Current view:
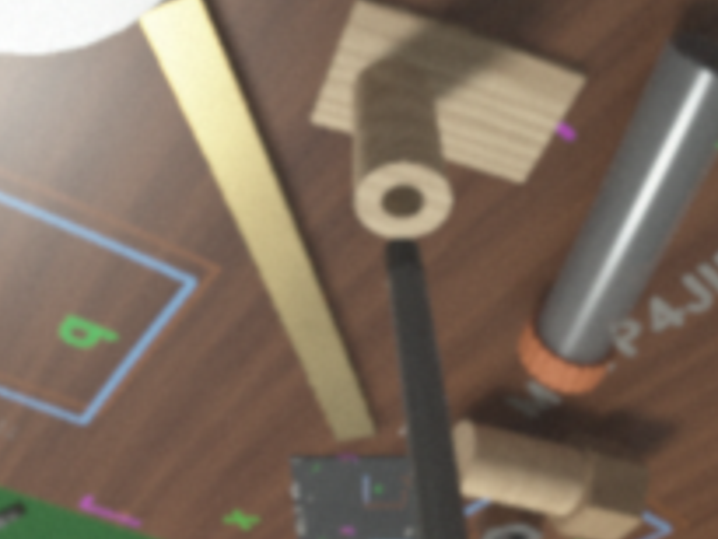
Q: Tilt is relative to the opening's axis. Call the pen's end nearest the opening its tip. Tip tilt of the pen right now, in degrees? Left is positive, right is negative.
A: +2°
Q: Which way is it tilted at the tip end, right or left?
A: left
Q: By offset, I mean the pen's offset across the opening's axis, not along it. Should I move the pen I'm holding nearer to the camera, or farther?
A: I should move it farther.
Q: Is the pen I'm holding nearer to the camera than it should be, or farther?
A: It's nearer than it should be.
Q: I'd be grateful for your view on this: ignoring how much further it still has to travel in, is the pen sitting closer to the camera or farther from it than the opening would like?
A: closer
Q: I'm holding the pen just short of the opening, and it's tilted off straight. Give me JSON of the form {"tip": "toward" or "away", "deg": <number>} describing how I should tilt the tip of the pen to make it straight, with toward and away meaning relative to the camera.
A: {"tip": "toward", "deg": 5}
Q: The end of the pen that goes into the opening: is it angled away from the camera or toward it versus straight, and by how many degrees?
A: Away from the camera, 5°
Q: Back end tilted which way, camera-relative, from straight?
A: Toward the camera.
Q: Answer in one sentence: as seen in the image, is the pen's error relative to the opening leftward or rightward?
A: Its error is leftward.
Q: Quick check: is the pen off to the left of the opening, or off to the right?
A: It's off to the left.
